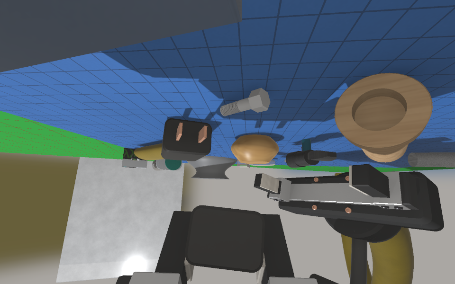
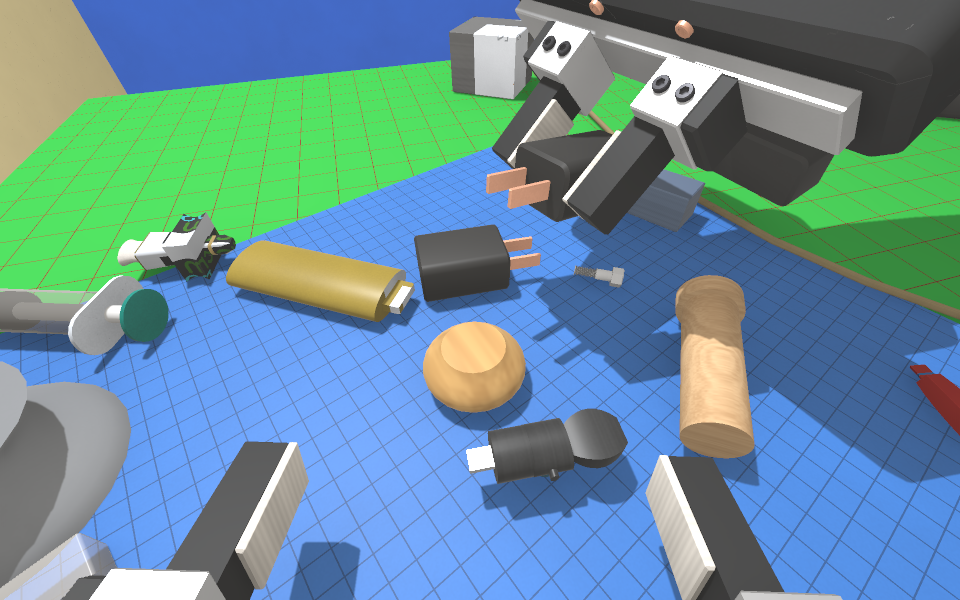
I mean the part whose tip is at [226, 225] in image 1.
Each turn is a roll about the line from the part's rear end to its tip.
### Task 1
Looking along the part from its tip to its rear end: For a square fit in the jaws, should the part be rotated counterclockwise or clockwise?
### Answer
Clockwise
